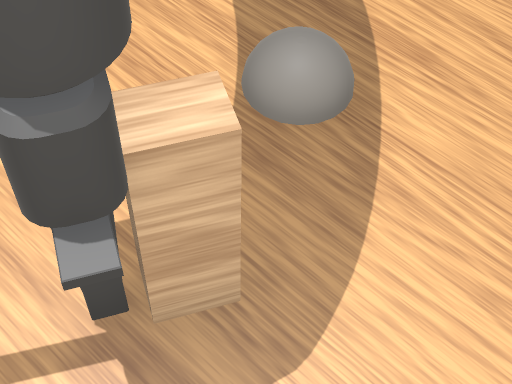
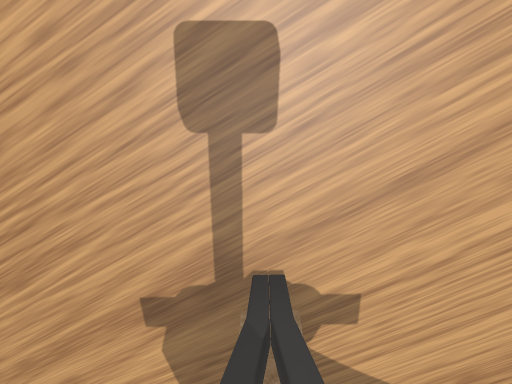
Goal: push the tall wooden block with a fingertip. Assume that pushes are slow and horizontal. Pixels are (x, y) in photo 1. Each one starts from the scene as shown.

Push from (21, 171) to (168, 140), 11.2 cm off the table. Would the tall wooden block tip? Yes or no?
Yes

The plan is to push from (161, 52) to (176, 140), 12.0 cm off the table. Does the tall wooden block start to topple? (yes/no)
yes
